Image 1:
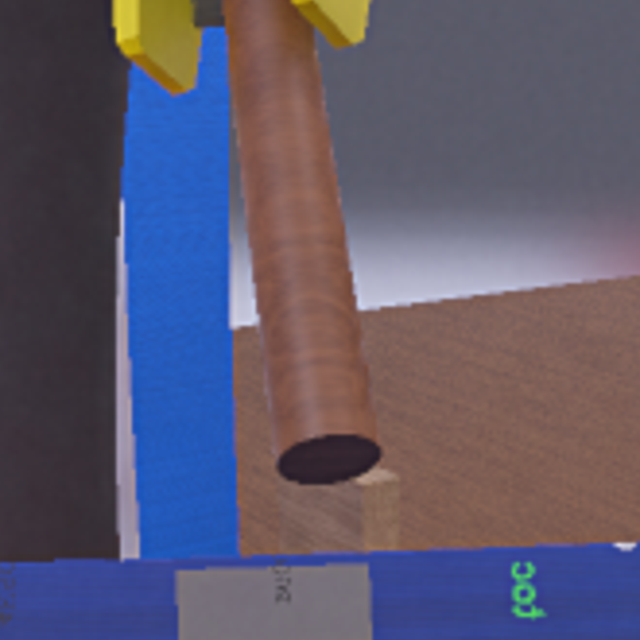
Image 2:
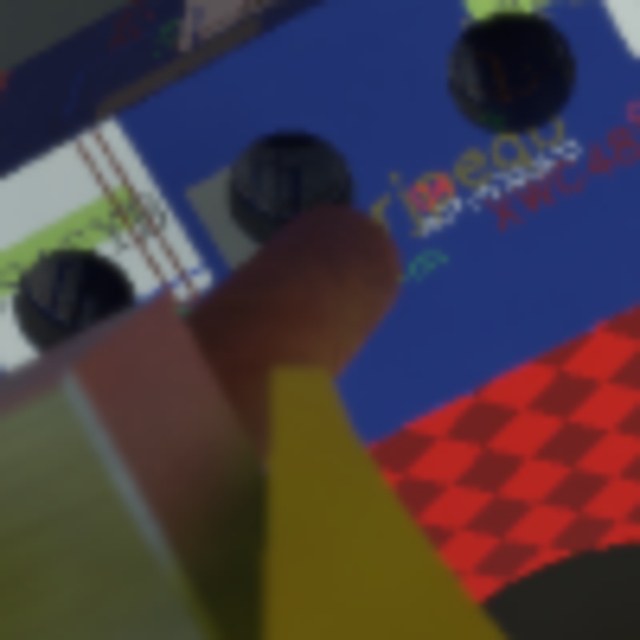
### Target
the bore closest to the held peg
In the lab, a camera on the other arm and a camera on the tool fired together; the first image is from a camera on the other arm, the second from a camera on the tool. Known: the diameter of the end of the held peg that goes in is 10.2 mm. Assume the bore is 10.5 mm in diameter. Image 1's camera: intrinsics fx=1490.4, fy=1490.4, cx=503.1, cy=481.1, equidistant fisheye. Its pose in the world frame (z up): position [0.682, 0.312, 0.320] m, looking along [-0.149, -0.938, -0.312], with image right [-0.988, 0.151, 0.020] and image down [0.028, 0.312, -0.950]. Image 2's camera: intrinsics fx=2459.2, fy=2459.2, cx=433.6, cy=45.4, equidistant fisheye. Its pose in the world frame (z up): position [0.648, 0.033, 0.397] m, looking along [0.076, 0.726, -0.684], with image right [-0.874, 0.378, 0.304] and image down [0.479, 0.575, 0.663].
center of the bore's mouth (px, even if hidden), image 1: [312, 599]
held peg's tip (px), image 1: [329, 460]
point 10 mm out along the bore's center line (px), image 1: [308, 497]
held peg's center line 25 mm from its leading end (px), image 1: [298, 249]
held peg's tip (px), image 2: [336, 270]
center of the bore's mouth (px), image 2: [290, 192]
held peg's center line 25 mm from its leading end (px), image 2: [270, 340]
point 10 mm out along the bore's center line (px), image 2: [290, 232]
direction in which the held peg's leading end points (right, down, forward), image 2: [0.14, -0.10, 0.99]
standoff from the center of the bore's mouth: 12.8 mm
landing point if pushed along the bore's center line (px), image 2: [333, 216]
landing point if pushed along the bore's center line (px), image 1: [334, 592]
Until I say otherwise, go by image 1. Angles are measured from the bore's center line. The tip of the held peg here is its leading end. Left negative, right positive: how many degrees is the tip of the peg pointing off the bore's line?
6°
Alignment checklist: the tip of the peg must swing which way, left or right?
left
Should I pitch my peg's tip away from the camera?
Yes.
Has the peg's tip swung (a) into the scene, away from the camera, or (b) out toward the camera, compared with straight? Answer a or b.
b
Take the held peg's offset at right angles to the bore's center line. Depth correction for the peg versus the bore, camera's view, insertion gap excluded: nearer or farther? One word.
farther
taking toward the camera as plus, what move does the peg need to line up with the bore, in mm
-3.4 mm
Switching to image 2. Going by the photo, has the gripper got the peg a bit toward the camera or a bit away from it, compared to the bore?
A bit away from the camera, 2.1 mm.
